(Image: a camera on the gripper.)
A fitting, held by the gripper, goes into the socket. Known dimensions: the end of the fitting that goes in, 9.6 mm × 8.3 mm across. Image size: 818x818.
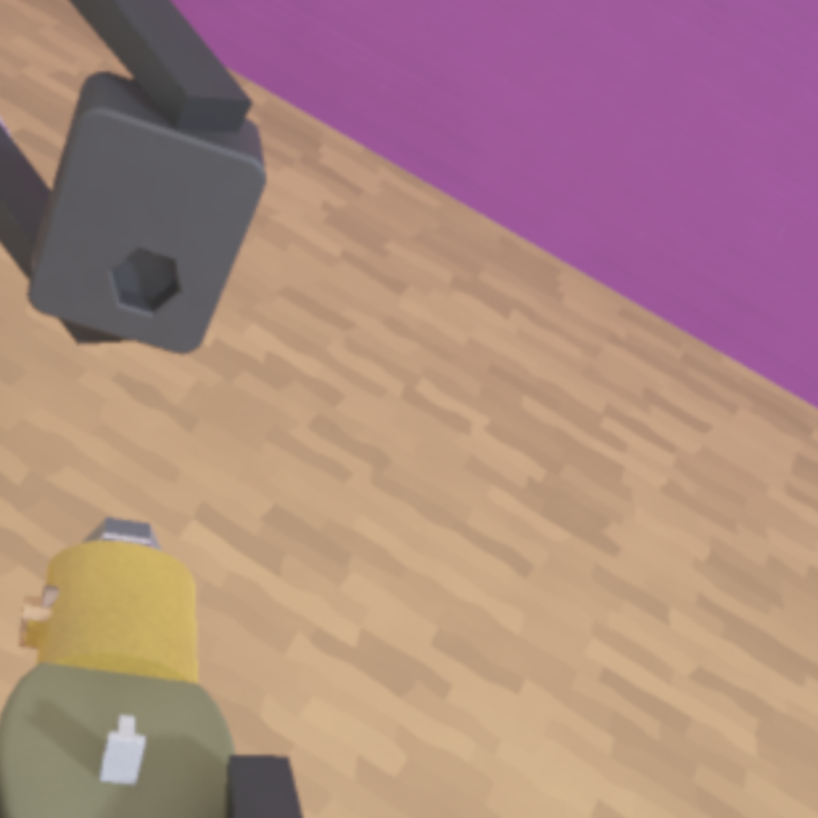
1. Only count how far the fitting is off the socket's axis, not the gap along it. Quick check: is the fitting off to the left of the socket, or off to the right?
It's off to the left.
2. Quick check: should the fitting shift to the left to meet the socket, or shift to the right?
It should shift to the right.
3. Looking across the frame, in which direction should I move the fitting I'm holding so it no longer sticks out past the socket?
To the right.
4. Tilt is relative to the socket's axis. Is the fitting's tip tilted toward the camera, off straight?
No.
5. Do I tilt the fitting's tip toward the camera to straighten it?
Yes.
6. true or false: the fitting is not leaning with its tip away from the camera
false
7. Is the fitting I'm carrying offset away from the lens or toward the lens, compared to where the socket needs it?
It's offset toward the lens.
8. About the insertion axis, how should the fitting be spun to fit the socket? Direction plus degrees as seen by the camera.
CW 9°
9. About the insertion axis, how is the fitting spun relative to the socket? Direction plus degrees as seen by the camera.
CCW 9°
